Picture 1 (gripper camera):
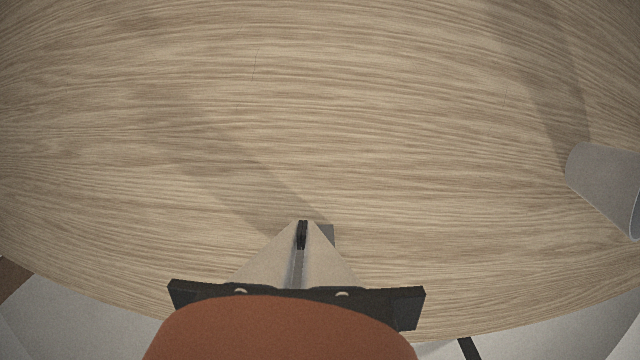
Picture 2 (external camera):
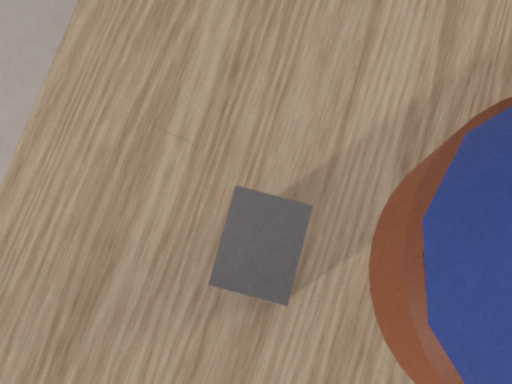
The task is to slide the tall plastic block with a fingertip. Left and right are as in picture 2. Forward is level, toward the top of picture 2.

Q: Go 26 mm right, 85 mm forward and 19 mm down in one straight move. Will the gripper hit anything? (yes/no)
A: no
